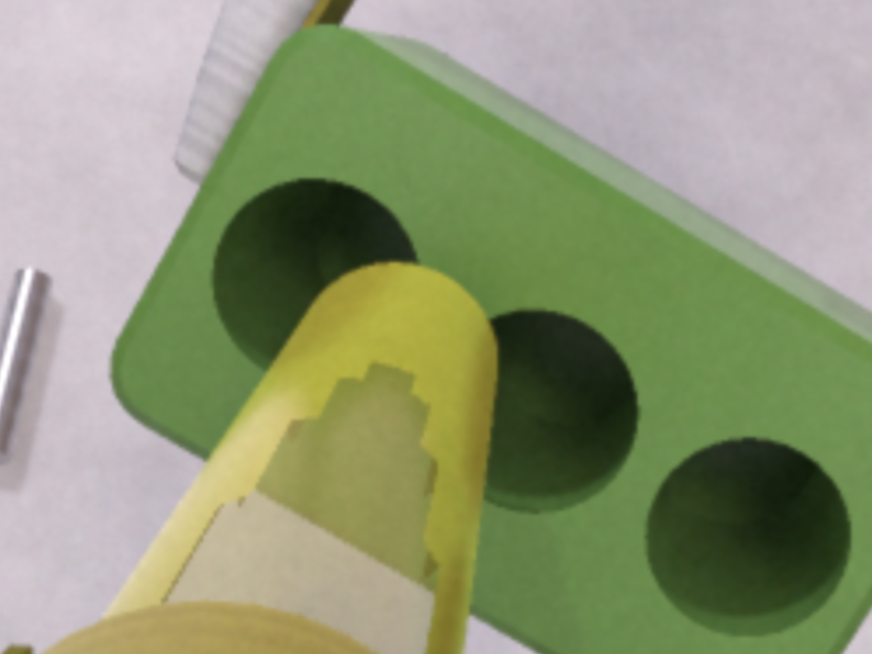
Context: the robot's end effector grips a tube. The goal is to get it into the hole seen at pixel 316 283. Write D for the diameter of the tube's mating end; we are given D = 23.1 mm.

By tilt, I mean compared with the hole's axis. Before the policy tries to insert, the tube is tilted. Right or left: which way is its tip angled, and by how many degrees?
Left, 5 degrees
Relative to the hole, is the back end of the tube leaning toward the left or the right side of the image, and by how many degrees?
Toward the right side, 5 degrees
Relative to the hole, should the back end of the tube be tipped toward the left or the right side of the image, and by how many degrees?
Toward the left side, 5 degrees
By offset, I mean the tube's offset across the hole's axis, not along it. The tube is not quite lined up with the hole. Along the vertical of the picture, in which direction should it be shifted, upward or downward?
Upward
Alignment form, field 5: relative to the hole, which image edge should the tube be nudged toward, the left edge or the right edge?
Left edge
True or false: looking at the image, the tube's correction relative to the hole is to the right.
False
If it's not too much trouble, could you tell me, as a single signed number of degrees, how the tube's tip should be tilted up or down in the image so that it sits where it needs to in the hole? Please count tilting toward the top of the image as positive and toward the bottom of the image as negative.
-4°
